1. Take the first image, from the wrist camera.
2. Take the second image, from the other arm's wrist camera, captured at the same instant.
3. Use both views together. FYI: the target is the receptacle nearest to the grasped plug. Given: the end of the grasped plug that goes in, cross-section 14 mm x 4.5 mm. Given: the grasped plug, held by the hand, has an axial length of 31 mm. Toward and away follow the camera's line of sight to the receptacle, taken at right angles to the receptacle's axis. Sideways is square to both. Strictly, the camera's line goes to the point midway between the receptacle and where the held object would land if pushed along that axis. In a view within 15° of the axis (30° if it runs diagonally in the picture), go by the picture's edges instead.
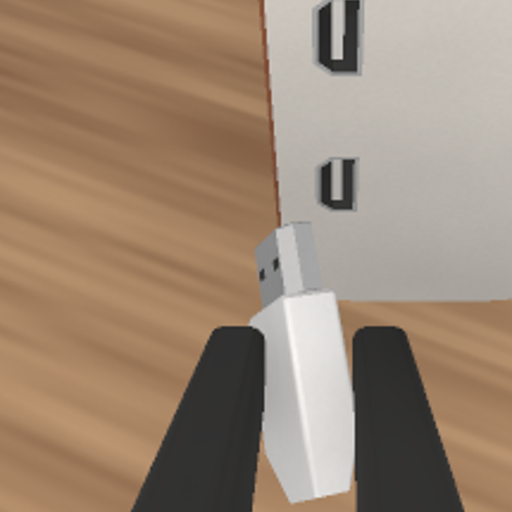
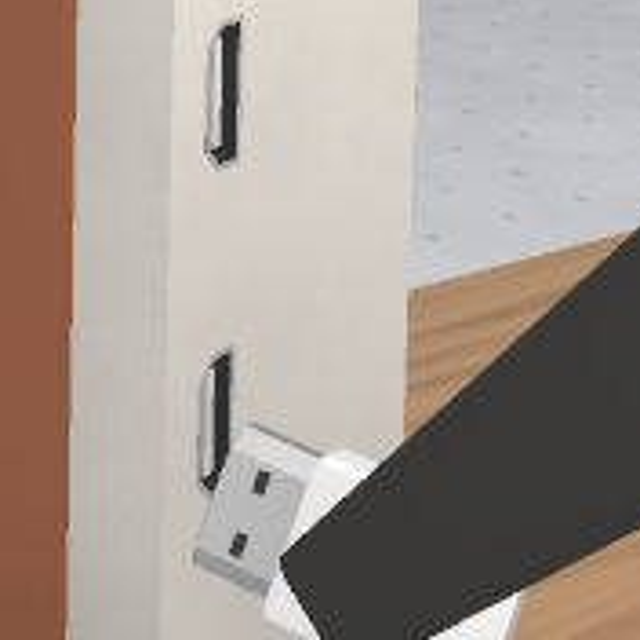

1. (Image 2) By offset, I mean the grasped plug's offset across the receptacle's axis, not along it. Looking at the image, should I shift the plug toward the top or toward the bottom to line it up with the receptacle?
Shift it toward the top of the image.

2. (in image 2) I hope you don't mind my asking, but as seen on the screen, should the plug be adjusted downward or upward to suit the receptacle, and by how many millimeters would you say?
Upward, 6.0 mm

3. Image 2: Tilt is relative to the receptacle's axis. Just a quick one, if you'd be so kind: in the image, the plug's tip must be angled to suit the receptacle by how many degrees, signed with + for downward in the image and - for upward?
+6°

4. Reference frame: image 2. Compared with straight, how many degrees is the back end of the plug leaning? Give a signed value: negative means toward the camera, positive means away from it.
+16°

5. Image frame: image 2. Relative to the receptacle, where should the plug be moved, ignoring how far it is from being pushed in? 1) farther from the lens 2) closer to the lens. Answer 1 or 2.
1
